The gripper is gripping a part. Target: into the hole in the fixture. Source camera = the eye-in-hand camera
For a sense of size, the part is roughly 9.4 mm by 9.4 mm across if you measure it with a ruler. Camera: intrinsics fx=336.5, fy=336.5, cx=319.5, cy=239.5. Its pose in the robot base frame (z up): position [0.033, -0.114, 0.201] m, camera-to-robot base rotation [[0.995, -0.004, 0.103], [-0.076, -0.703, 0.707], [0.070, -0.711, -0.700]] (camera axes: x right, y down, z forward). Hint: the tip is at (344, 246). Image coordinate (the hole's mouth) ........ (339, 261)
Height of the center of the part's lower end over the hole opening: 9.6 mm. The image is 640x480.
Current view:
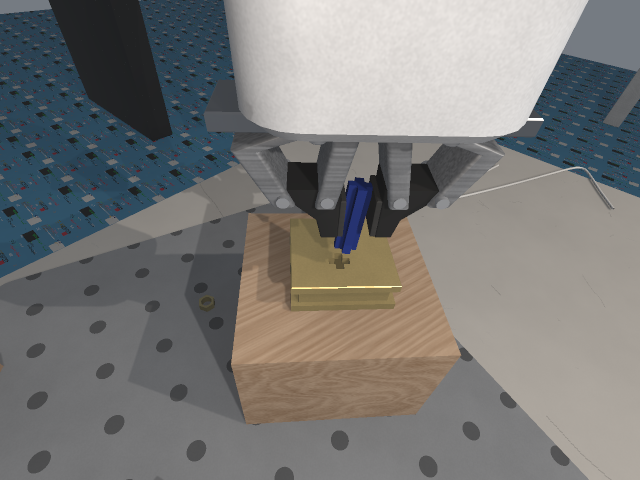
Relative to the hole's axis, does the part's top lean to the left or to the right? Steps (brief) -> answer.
Tip at (344, 246)
30 mm back along its center line: (360, 186)
If it were straight, that would be at (354, 190)
The difference has a component of 5.3 px to the right
At about 2.69 px/mm, that's 5.3 / 2.69 = 2.0 mm
Its top leans asin(2.0 / 30) = 4° that way, so its tip points to the left
So: right

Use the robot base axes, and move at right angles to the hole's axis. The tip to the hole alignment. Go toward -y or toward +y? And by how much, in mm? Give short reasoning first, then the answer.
Move to the right ≈ -1.4 mm, along [0.97, -0.24, 0.00]
Move away from the viewer ≈ -0.1 mm, along [0.24, 0.97, 0.00]
y: -1.4 × -0.24 + -0.1 × 0.97 = 0.2 mm
So: 0.2 mm +y

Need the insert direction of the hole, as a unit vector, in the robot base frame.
[0.00, 0.00, -1.00]

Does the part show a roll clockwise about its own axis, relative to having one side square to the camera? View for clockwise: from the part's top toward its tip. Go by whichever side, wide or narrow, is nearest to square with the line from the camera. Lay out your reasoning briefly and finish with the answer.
Across its tip, its midline runs from (334, 245) to (355, 247)
Square to the camera, that would run from (334, 243) to (355, 249)
So it's rolled about 15° anticlockwise
So: no

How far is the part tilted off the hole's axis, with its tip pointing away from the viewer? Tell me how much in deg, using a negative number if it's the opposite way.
-5

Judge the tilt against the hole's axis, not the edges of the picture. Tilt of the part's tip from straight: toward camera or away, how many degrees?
Toward, 5°

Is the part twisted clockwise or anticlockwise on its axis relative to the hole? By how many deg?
2° clockwise

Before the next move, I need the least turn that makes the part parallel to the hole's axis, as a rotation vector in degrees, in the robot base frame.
[4, -5, 0]

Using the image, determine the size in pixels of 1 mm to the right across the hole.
2.2

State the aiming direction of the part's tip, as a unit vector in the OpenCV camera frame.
[-0.15, 0.76, 0.63]

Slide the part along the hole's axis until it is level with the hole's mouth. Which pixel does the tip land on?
(342, 261)

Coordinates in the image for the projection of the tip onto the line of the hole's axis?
(341, 246)
